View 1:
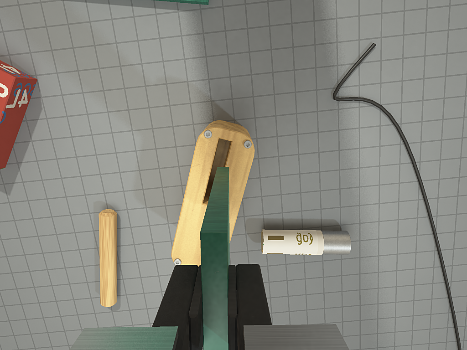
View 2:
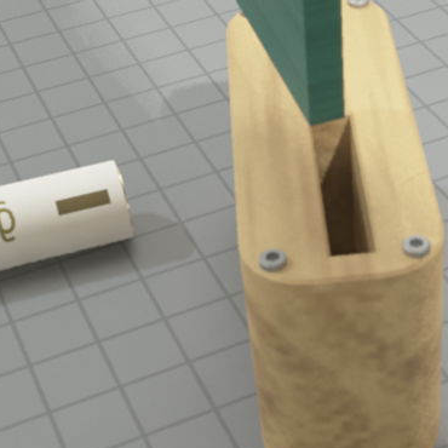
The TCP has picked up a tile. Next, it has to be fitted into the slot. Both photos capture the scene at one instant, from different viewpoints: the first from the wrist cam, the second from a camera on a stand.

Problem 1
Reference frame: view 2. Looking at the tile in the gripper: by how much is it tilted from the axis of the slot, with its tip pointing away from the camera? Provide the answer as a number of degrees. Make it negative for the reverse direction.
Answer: +4.3
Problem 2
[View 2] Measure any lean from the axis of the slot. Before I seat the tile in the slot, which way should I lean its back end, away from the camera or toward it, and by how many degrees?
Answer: Away from the camera, by 4.3 degrees.
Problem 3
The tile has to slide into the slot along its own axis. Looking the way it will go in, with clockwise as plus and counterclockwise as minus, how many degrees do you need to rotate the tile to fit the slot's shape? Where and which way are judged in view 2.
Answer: +14.9°
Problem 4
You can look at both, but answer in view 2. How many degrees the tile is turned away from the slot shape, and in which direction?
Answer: 14.9° counterclockwise
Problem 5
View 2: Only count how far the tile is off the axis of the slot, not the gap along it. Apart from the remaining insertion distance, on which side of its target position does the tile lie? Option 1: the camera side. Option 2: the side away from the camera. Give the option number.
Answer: 2
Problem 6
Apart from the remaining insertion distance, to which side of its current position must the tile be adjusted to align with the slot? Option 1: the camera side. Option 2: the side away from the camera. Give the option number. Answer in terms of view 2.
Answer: 1
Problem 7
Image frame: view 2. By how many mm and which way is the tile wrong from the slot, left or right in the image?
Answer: 7.9 mm left
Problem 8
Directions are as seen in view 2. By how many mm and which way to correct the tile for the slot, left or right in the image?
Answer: 7.9 mm right
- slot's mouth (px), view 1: [216, 173]
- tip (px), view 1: [223, 202]
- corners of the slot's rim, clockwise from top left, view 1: [218, 138], [231, 141], [214, 206], [202, 203]
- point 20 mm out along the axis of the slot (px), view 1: [214, 182]
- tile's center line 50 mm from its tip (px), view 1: [221, 237]
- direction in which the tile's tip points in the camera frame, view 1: [-0.01, -0.17, 0.98]
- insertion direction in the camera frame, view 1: [0.00, -0.25, 0.97]
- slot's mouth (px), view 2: [340, 178]
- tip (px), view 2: [287, 57]
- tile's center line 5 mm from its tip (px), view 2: [285, 32]
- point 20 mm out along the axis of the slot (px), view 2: [335, 80]
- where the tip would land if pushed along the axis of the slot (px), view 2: [294, 149]
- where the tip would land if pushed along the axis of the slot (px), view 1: [224, 192]
